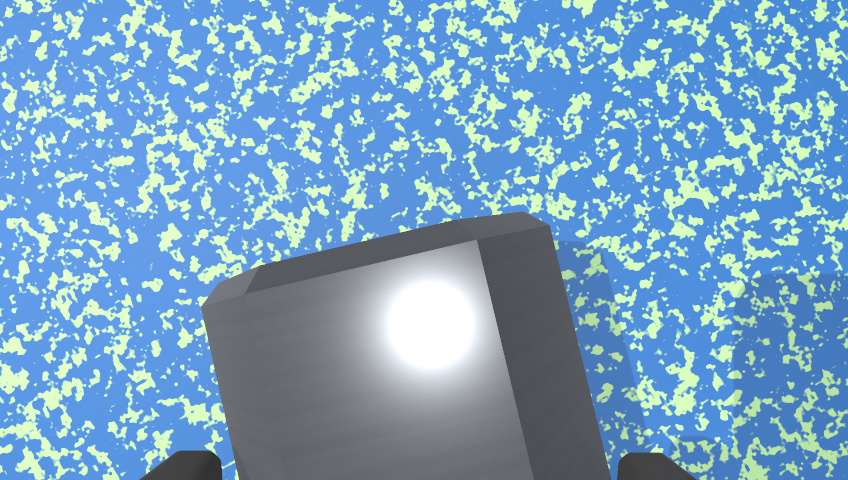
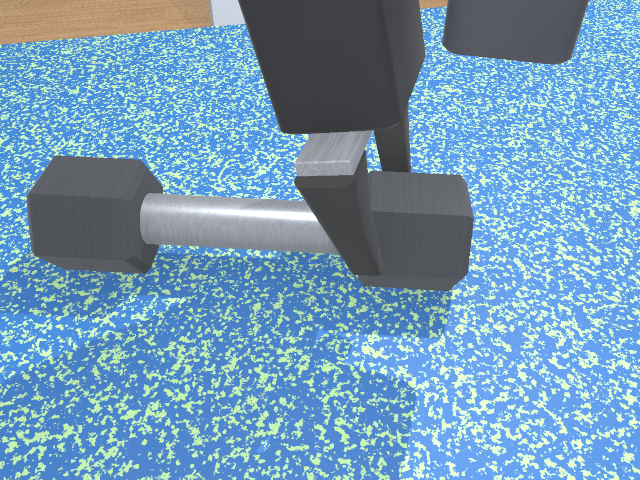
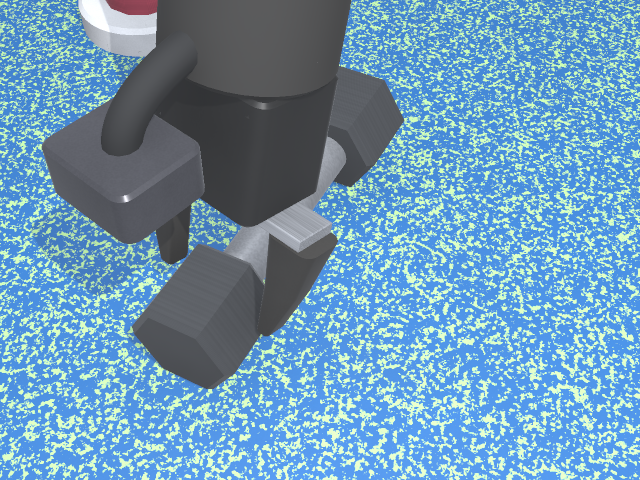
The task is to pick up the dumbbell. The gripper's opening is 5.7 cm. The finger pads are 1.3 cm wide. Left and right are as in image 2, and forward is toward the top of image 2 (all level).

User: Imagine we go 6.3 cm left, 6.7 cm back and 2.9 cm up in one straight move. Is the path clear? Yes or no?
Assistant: No
